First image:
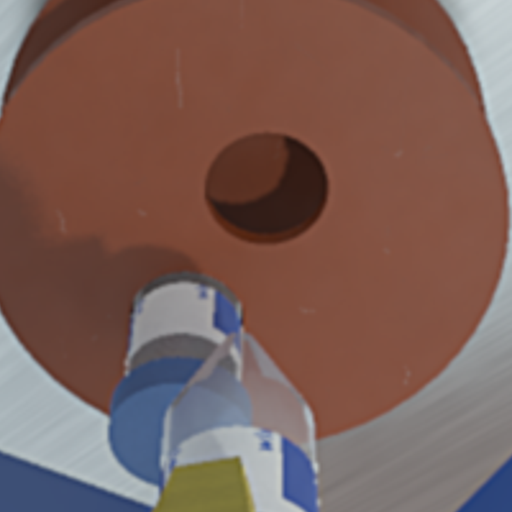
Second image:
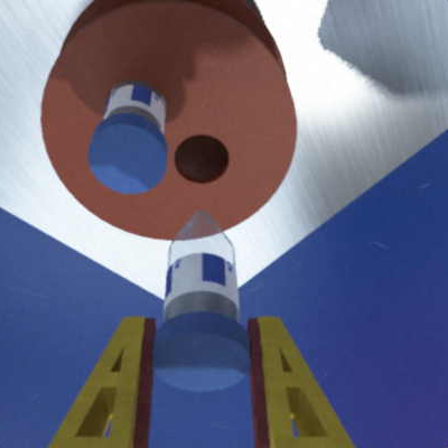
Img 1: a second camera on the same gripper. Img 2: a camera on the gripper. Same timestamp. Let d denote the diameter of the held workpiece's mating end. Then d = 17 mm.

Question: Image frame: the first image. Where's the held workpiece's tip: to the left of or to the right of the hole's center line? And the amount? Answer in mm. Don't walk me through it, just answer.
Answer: Left, 3.7 mm

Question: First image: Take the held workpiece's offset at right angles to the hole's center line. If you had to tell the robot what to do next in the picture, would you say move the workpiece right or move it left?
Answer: I'd say move it right.
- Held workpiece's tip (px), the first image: (239, 346)
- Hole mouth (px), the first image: (266, 190)
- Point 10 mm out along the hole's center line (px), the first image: (267, 230)
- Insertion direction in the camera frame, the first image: [0.00, -0.75, 0.66]
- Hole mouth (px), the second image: (201, 160)
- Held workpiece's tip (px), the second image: (201, 216)
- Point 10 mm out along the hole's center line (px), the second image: (201, 178)
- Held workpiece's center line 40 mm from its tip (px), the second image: (201, 331)
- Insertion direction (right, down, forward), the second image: [0.00, -0.75, 0.66]
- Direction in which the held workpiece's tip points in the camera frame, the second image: [0.00, -0.75, 0.66]
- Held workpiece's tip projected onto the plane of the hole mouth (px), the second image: (201, 149)
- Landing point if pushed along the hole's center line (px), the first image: (240, 196)

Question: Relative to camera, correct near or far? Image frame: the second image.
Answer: Far
